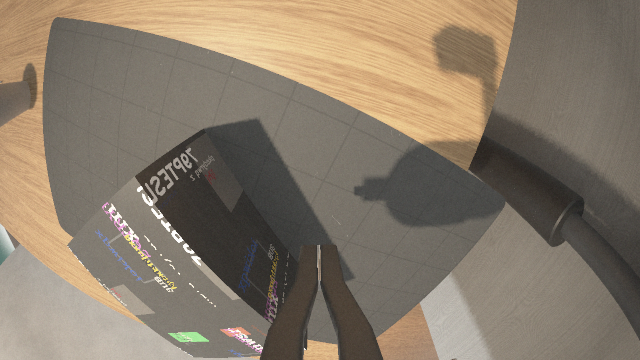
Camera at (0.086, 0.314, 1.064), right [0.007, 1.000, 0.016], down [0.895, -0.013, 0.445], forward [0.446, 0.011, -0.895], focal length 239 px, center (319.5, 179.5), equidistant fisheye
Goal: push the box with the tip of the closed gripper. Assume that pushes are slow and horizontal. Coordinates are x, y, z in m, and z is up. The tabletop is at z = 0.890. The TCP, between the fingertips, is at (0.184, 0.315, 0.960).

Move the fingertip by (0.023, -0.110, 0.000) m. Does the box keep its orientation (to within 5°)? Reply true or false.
false

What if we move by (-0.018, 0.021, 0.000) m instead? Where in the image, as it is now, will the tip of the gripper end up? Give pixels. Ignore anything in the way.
(356, 225)

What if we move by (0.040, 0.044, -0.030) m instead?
(373, 258)
